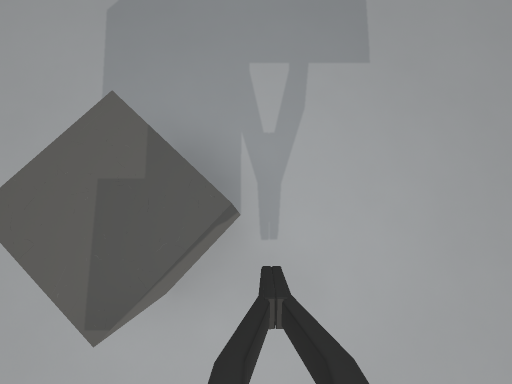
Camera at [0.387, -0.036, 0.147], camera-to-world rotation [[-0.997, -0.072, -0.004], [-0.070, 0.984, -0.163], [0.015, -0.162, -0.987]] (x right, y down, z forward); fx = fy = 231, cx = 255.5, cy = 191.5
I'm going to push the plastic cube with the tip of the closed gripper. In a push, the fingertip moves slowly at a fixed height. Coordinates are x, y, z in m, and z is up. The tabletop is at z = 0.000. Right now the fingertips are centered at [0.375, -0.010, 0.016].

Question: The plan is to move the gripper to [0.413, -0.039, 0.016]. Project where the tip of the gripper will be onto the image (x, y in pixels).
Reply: [206, 220]

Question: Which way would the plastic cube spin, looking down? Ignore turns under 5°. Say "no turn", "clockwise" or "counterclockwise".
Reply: counterclockwise

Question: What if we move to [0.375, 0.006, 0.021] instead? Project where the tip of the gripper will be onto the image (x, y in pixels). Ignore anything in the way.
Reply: [270, 314]

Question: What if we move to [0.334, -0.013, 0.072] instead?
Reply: [419, 317]

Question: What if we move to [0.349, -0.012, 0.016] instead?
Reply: [318, 279]
